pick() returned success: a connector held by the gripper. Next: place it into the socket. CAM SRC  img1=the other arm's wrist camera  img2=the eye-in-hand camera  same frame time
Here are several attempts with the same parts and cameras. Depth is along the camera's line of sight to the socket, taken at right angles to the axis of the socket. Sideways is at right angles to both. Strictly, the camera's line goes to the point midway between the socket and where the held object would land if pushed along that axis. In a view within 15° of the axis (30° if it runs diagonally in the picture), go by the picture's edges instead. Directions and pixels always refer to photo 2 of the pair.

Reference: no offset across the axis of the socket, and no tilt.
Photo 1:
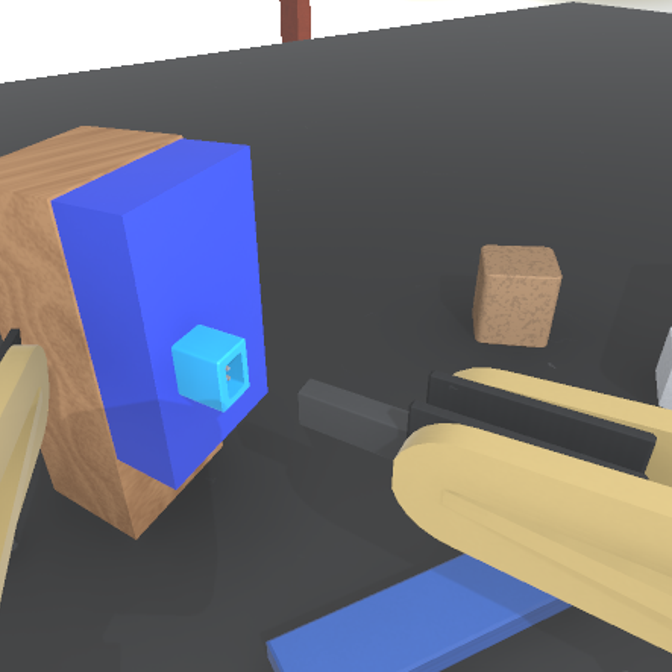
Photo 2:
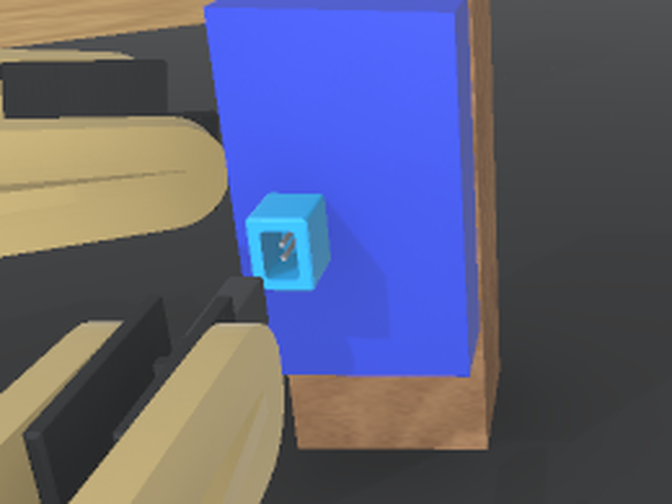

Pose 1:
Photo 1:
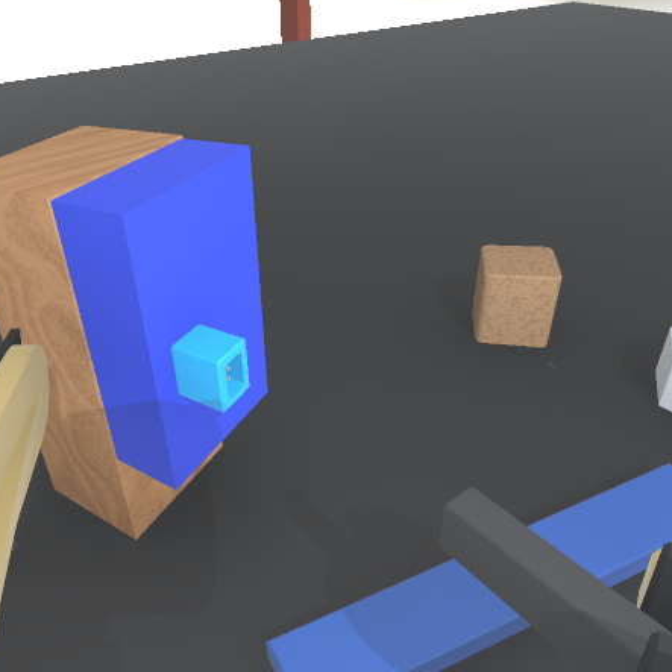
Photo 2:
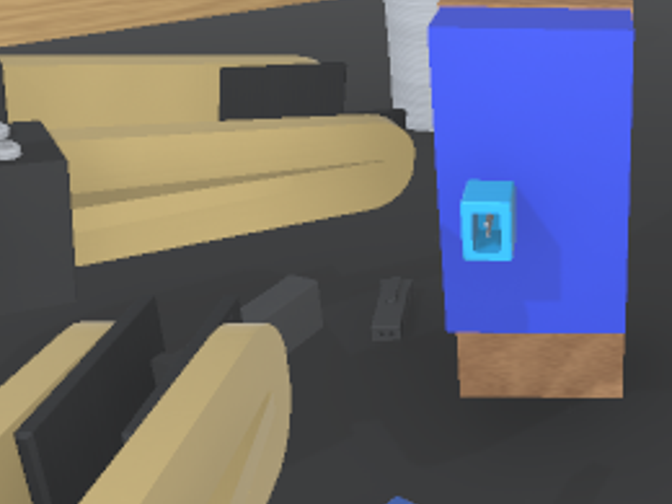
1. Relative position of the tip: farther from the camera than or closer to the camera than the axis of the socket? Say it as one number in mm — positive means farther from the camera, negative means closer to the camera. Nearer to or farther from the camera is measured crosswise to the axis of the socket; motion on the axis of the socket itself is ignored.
-2.6
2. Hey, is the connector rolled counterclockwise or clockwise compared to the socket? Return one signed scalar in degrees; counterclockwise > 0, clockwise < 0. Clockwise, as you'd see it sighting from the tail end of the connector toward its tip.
0
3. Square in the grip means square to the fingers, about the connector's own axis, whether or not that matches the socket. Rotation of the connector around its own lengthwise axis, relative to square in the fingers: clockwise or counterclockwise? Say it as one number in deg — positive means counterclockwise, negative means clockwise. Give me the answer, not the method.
0
